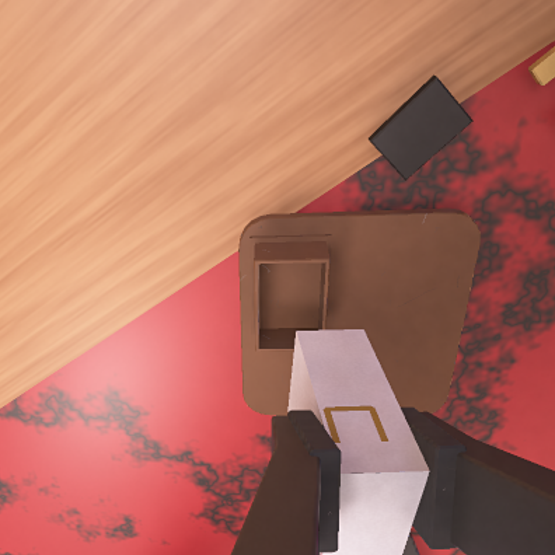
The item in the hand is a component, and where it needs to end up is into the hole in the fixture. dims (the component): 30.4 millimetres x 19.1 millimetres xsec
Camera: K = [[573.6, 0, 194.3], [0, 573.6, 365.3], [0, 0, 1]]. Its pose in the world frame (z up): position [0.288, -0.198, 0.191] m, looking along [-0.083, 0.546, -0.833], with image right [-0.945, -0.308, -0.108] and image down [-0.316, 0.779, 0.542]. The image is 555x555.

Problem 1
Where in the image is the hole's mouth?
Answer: (290, 307)
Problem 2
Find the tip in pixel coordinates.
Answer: (323, 372)
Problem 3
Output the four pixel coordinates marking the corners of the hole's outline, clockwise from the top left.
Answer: (257, 263), (326, 262), (321, 348), (258, 348)
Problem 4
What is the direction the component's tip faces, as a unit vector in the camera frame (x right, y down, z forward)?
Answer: [-0.02, -0.60, 0.80]
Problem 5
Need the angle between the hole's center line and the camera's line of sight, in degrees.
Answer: 27°
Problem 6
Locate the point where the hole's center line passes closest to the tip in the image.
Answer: (295, 375)
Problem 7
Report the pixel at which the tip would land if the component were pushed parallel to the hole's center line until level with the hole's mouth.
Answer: (313, 304)
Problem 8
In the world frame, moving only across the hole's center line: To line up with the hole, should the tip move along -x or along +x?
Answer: +x
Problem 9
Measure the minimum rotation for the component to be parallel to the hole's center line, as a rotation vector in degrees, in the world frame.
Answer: [1, 8, 0]
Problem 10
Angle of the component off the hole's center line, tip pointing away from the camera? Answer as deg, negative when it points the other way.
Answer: -5
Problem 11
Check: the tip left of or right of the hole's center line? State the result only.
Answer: Right
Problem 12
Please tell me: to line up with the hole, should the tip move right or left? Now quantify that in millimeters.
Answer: Left, 8.4 mm
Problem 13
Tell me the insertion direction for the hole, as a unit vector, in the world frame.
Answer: [0.00, 0.00, -1.00]
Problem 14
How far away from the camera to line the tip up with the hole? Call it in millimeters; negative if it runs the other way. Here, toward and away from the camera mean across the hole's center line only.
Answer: 0.2
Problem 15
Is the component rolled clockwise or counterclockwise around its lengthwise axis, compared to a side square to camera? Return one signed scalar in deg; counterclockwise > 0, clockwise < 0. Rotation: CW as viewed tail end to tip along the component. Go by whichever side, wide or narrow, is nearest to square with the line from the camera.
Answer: -20
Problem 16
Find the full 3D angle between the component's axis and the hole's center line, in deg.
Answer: 8°
